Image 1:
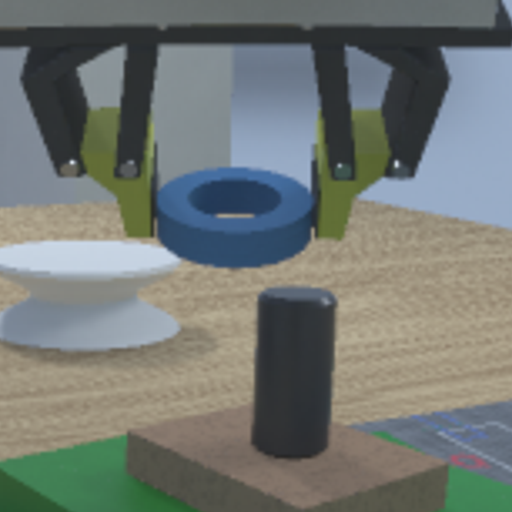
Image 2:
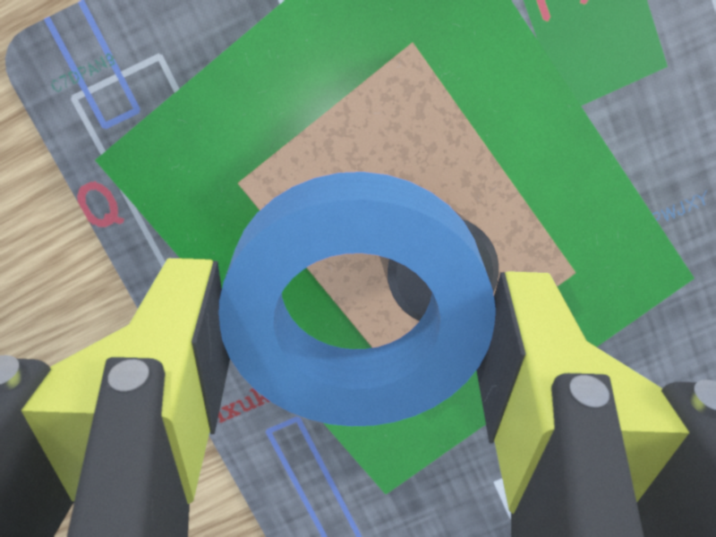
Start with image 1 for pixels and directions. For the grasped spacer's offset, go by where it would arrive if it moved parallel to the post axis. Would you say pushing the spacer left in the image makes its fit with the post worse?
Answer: Yes
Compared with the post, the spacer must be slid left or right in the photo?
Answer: Right
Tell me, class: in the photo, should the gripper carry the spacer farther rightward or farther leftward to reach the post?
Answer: It should carry it farther rightward.
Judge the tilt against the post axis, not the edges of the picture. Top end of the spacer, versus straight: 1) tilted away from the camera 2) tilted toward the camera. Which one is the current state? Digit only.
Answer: 2
